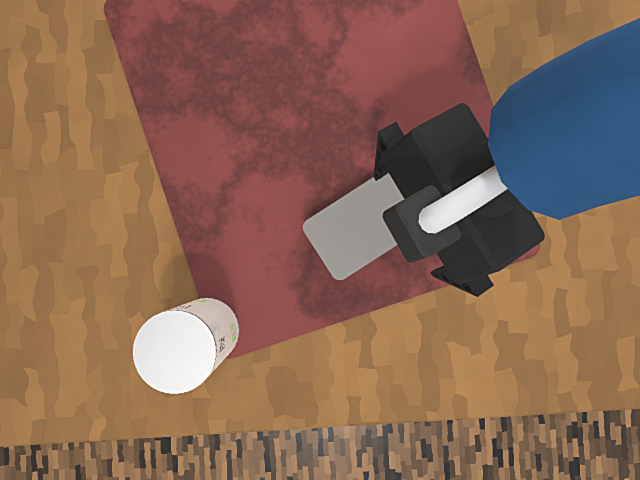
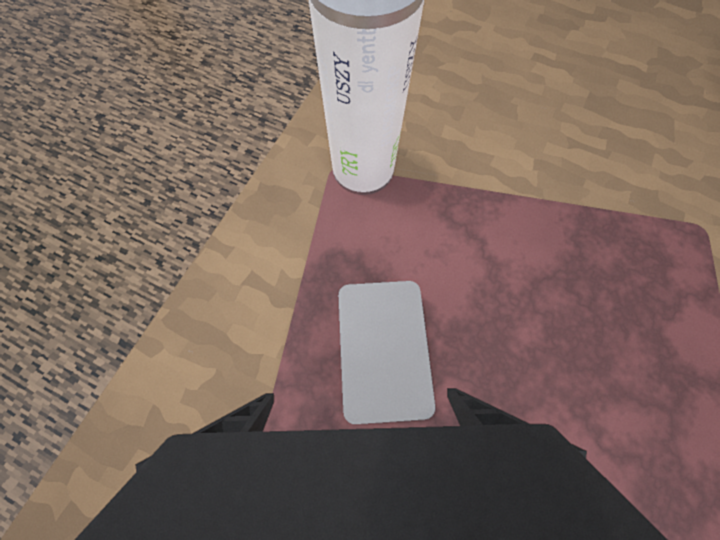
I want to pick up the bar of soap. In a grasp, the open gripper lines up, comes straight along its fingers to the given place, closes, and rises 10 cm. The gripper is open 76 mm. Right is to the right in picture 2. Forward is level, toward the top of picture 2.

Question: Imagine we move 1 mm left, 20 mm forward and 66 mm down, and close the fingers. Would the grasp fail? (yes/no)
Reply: yes

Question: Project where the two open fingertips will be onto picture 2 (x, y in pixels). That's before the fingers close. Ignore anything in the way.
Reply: (303, 352) and (414, 349)

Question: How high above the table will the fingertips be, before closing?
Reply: 12 mm

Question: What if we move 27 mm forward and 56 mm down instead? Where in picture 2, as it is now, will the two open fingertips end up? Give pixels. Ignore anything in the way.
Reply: (302, 341) and (418, 338)

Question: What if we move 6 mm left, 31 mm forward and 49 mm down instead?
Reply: (291, 334) and (411, 331)
